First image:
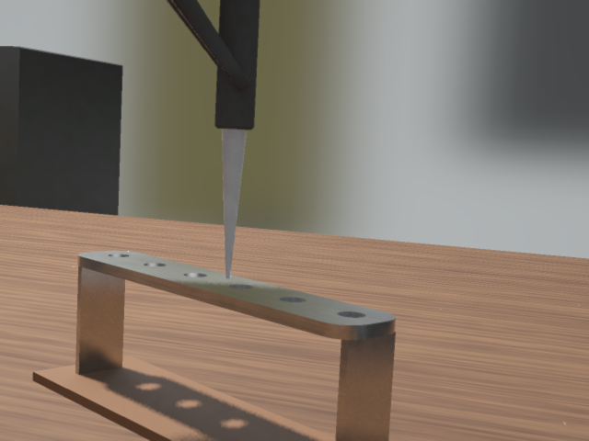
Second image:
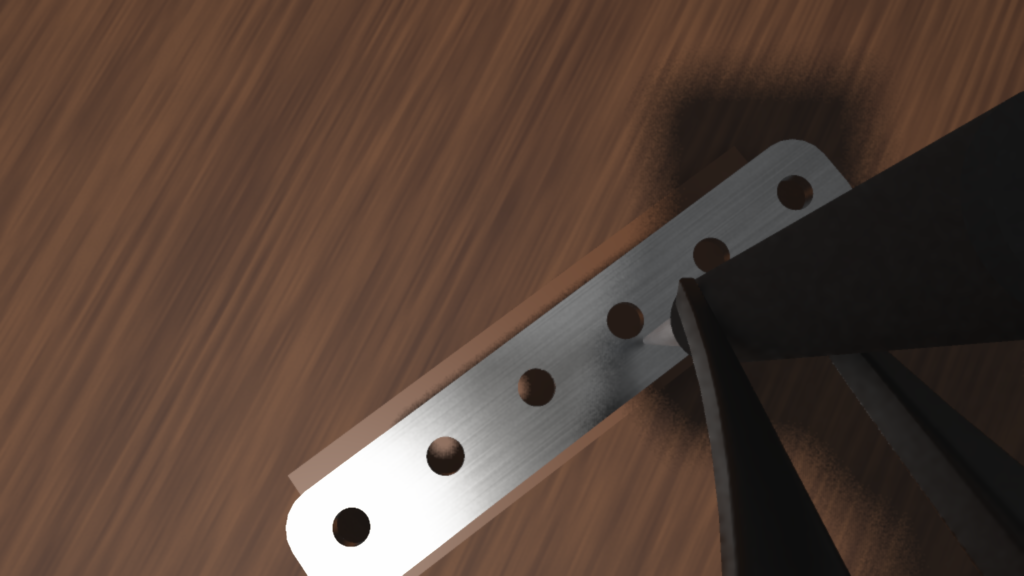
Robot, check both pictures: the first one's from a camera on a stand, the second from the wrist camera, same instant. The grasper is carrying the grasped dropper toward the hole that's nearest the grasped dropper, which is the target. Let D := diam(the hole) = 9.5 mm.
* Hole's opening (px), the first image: (241, 286)
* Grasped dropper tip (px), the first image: (227, 278)
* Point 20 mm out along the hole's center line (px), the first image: (243, 233)
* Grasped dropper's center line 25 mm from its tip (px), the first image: (230, 210)
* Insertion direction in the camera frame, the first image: [-0.05, 0.99, 0.10]
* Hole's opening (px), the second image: (625, 320)
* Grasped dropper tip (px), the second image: (646, 340)
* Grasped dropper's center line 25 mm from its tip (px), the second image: (670, 333)
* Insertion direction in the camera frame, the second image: [0.00, 0.14, 0.99]
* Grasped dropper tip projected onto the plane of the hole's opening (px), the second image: (643, 341)
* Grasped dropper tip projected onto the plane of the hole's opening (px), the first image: (227, 288)
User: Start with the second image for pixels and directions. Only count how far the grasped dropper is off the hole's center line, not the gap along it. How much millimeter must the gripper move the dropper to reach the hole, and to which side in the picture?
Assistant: 4.4 mm to the left
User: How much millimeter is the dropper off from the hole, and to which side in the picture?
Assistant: 4.4 mm to the right
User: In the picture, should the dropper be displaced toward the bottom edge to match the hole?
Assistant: No
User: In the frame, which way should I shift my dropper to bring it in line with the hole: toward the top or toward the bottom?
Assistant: top
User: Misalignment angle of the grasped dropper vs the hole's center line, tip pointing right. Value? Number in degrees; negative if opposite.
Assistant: 1
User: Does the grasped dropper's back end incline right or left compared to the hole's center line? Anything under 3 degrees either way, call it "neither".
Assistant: neither
